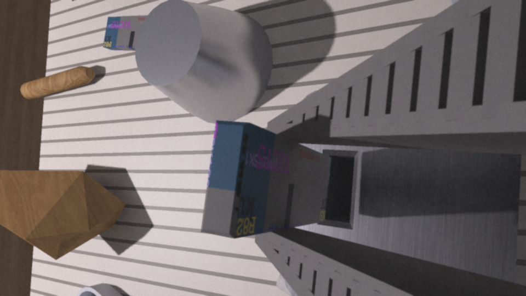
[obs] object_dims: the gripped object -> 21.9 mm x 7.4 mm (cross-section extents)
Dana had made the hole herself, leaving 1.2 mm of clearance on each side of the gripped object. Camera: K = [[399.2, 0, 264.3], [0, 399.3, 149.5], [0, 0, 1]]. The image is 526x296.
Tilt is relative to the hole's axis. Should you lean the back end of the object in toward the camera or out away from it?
away
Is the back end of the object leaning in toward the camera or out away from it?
toward
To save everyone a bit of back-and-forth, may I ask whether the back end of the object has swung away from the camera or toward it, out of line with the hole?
Toward
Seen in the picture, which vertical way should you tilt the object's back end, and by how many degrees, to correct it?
Down, 2°
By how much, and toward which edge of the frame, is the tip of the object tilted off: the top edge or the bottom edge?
2° toward the bottom edge
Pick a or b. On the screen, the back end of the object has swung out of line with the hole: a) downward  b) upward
b
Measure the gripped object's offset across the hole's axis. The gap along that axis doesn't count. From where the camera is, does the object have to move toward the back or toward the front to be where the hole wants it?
front
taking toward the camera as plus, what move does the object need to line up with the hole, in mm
+2.8 mm
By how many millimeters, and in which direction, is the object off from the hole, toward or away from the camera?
2.8 mm away from the camera
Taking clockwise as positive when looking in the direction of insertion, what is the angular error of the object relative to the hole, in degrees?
2°
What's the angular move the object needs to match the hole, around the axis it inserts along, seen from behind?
2 degrees counterclockwise
